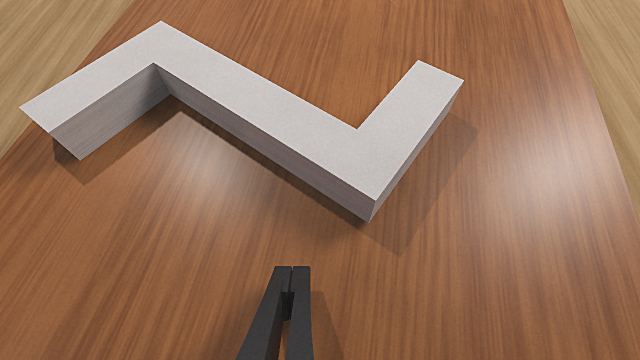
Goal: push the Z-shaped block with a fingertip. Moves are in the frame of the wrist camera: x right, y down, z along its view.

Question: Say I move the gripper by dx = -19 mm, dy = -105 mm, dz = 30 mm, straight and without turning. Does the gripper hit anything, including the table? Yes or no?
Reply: Yes
